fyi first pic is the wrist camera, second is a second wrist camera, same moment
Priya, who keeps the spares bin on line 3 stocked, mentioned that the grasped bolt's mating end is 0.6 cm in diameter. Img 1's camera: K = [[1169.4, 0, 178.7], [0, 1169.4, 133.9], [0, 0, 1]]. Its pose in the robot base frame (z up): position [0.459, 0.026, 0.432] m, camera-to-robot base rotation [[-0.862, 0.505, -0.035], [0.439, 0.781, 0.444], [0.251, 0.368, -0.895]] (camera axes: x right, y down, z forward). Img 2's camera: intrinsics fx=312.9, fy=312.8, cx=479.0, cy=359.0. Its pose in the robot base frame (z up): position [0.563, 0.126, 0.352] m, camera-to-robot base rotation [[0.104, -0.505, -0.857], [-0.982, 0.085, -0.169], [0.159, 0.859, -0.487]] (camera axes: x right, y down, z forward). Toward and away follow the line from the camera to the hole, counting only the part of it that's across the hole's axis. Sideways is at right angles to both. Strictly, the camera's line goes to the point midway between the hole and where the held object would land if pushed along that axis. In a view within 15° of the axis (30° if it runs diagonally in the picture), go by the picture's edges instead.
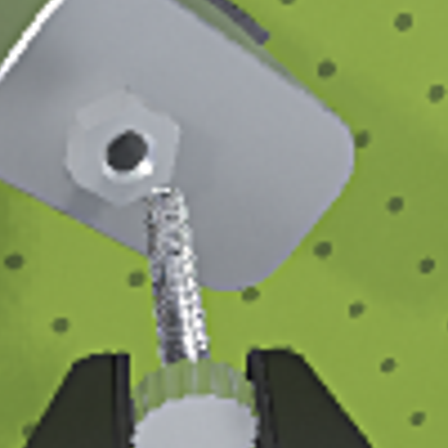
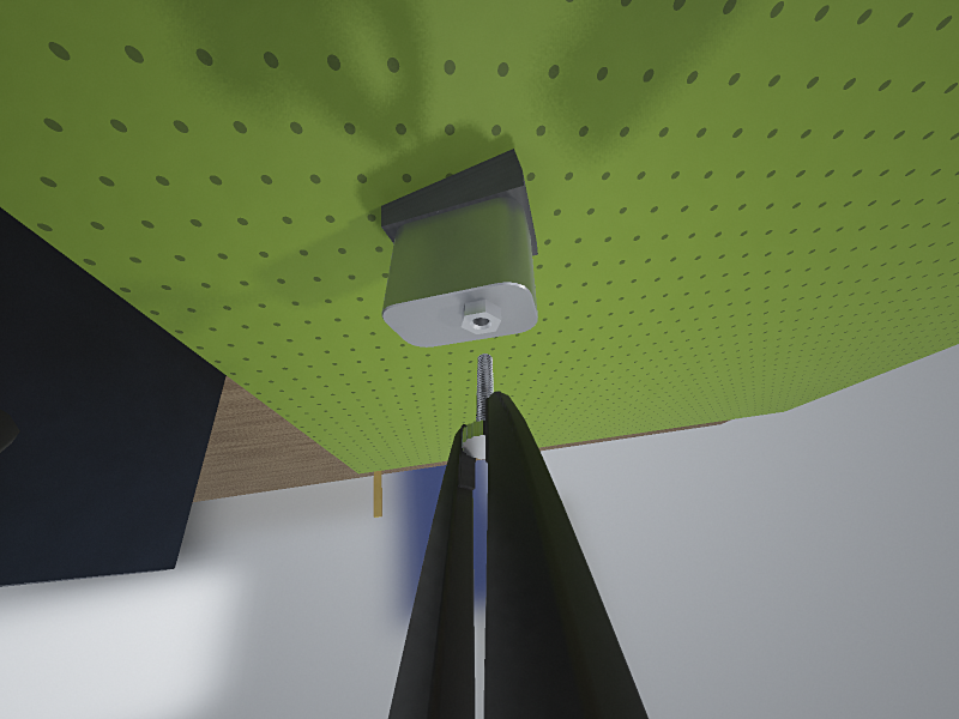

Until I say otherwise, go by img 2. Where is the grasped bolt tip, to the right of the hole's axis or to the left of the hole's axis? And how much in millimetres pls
right, 1.6 mm
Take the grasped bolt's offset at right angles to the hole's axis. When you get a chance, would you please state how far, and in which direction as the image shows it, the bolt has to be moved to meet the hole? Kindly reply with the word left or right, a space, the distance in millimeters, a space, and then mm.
left 1.6 mm
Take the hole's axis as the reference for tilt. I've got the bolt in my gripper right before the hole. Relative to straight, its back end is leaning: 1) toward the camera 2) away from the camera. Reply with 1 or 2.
1
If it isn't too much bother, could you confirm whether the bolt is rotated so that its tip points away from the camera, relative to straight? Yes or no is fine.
Yes
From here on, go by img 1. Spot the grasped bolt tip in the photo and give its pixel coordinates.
[164, 202]
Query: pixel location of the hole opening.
[129, 156]
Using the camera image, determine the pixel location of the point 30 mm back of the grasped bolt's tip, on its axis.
[187, 376]
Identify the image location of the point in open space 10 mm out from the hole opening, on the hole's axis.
[153, 189]
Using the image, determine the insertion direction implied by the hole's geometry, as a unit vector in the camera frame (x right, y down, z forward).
[-0.38, -0.45, 0.81]
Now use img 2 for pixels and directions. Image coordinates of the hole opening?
[480, 323]
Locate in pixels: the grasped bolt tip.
[485, 358]
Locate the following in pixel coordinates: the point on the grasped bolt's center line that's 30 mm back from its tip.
[485, 424]
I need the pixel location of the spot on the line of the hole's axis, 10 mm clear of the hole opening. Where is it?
[480, 345]
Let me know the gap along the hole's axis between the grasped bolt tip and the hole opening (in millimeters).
15.9 mm
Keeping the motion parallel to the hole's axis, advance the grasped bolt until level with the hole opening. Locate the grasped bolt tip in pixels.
[484, 324]
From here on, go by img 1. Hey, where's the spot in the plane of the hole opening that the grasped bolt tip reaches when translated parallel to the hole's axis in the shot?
[124, 148]
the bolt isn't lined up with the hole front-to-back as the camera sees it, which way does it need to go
back, away from the camera
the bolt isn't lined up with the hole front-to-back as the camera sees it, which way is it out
forward, toward the camera
